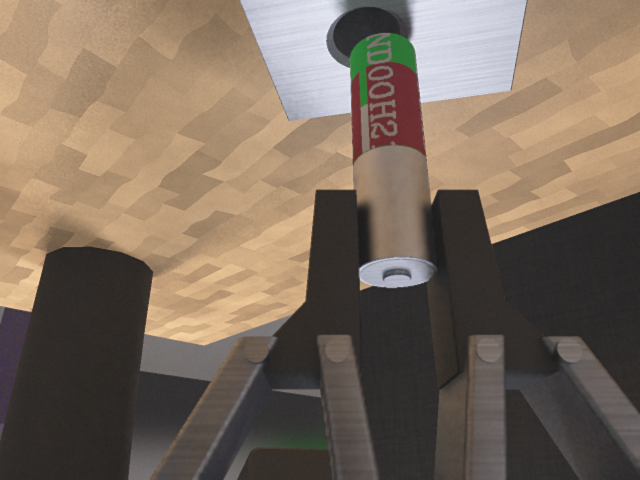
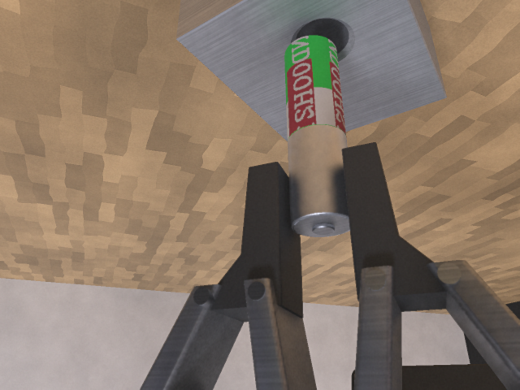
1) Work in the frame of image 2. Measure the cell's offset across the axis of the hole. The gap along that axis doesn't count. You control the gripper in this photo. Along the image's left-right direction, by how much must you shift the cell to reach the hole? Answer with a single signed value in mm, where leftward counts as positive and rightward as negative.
-4.5 mm

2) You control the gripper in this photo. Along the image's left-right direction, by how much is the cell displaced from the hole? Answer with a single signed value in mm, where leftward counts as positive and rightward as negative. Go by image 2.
+4.5 mm
